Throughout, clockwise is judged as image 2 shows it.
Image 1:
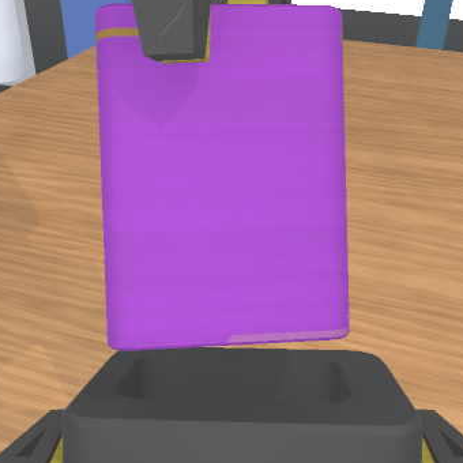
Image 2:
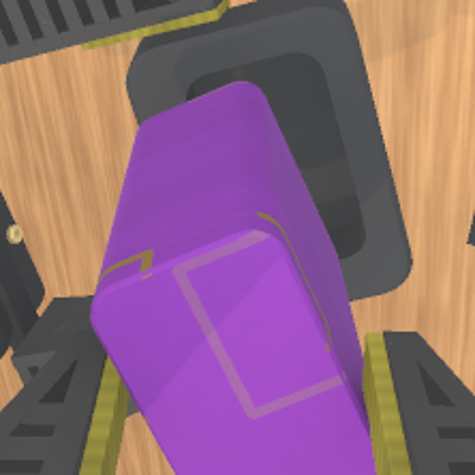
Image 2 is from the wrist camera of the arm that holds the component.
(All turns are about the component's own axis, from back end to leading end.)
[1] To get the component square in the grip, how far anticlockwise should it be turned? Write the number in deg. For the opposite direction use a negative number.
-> -24
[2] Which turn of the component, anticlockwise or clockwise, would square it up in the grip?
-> clockwise
